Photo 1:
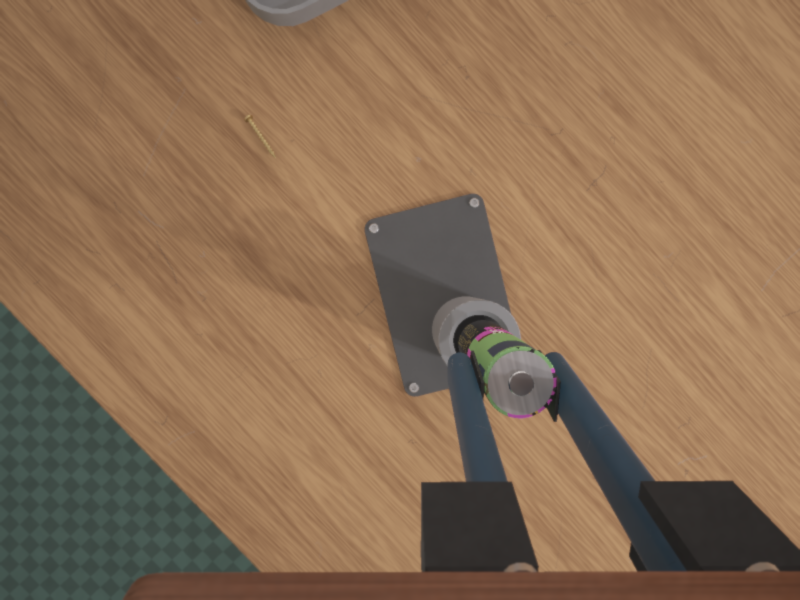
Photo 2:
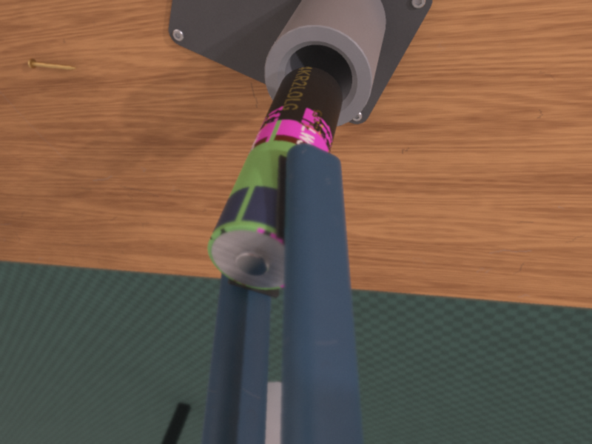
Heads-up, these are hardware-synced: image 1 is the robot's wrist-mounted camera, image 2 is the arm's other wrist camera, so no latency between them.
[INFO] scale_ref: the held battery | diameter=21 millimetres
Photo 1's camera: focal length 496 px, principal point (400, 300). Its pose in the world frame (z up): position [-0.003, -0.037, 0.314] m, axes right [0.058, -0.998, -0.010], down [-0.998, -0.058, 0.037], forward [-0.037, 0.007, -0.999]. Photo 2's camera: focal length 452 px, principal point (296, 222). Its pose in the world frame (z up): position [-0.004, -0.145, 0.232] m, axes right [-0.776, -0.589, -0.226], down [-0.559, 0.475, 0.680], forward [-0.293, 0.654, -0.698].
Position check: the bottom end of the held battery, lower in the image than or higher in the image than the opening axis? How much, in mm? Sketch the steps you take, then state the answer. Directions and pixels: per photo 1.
Leading end at (482, 344), opening at (479, 341)
Gap along the axis ≈ 10.4 mm
Pushed straight in, it lands at (479, 341)
Its miss has a component of 0.3 px toward the bottom of the picture
Scale that way ≈ 2.21 px/mm
Offset = 0.3 / 2.21 = 0.1 mm
Answer: 0.1 mm lower
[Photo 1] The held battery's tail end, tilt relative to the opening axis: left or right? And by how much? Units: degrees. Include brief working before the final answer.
Leading end at (482, 344)
50 mm back along its center line: (506, 368)
If it were straight, that would be at (506, 363)
The difference has a component of 0.2 px left
At about 3.05 px/mm, that's 0.2 / 3.05 = 0.1 mm
Its tail end leans asin(0.1 / 50) = 0° that way
Answer: 0°
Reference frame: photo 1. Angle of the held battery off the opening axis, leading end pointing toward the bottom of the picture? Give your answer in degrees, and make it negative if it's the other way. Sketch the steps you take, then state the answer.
Leading end at (482, 344)
50 mm back along its center line: (506, 368)
If it were straight, that would be at (506, 363)
The difference has a component of 5.2 px toward the bottom of the picture
At about 3.03 px/mm, that's 5.2 / 3.03 = 1.7 mm
Its tail end leans asin(1.7 / 50) = 2° that way, so its leading end points toward the top of the picture
Answer: -2
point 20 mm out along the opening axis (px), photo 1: (487, 346)
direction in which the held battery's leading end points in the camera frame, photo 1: [0.01, -0.07, 1.00]
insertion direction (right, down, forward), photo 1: [0.01, -0.04, 1.00]
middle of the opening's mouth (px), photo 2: (316, 81)
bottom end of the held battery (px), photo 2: (310, 97)
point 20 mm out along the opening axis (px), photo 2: (304, 111)
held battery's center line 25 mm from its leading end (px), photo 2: (295, 141)
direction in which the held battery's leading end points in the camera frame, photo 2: [0.20, -0.70, 0.69]
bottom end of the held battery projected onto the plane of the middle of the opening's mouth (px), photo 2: (316, 82)
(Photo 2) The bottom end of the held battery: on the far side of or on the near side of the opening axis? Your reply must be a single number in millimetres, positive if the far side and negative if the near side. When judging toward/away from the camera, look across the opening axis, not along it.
+0.3
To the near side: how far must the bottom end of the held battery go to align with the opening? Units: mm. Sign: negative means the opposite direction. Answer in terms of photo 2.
+0.3
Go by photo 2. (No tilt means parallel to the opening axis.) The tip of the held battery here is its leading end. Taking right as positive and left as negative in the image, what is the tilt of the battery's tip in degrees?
-2°
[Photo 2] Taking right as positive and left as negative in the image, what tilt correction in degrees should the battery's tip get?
2°
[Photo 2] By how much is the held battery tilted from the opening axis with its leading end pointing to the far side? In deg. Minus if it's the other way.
-1
